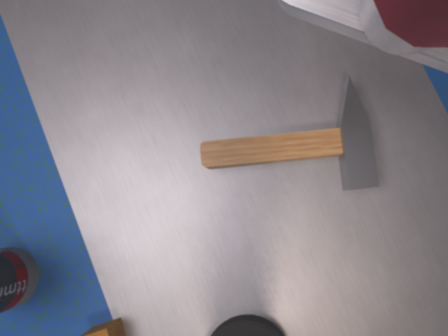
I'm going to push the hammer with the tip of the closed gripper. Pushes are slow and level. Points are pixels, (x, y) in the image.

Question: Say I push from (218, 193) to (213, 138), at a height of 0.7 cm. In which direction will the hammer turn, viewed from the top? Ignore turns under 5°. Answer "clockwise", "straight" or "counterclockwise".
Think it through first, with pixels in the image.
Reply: In the image, it goes mostly up.
The center of mass is at (347, 144).
The push's line passes left of the center of mass.
Pushing up, left of the center of mass, turns it clockwise.
Answer: clockwise
